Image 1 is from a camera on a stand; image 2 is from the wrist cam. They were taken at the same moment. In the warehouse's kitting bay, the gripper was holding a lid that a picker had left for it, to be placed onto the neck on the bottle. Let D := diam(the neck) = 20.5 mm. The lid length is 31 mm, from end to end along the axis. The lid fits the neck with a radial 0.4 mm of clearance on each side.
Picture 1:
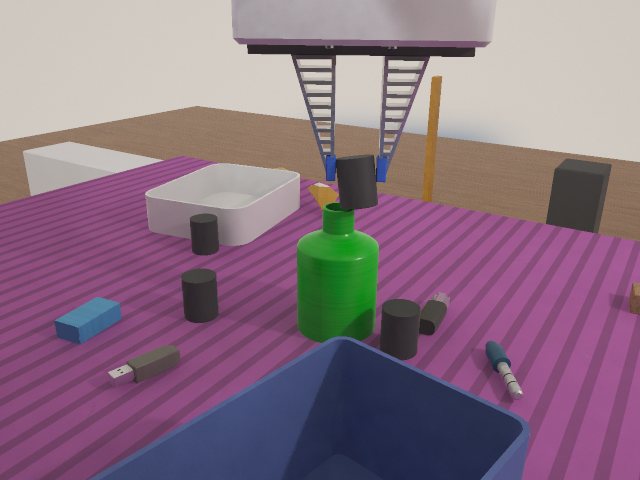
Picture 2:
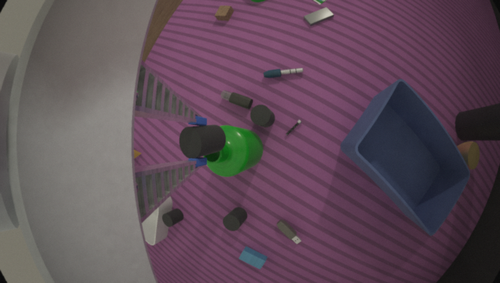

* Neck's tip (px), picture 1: x=338, y=206
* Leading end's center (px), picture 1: x=359, y=206
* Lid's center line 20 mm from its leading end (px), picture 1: x=356, y=174
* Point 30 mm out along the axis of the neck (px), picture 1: x=339, y=160
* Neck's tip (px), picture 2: x=211, y=152
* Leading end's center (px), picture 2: x=214, y=138
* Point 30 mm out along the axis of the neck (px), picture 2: x=191, y=155
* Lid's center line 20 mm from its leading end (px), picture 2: x=199, y=141
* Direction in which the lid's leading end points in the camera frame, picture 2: [0.45, -0.12, 0.88]
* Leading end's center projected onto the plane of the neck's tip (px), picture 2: x=216, y=138
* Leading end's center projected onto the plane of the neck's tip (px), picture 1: x=359, y=209
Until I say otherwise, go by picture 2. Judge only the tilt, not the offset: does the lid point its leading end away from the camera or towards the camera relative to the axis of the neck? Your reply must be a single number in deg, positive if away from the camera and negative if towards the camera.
-10
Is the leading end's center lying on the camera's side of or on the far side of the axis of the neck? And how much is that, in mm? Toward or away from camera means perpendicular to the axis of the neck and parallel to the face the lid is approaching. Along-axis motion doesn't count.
5 mm to the camera's side
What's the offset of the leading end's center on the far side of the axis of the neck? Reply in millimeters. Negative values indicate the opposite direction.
-5
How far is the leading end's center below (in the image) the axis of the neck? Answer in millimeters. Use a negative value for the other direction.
-13
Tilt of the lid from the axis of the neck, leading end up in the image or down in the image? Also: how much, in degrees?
7° up
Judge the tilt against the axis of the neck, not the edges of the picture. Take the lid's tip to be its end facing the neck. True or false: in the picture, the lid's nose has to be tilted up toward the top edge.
False
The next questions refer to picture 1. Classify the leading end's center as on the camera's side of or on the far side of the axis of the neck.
Camera's side
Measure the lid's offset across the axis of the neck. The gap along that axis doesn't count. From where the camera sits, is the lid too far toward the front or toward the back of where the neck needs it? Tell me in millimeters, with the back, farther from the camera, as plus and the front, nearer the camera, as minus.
-5 mm
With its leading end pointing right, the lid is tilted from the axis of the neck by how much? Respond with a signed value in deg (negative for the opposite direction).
7
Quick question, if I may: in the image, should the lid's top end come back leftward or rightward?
It should come back 7° rightward.
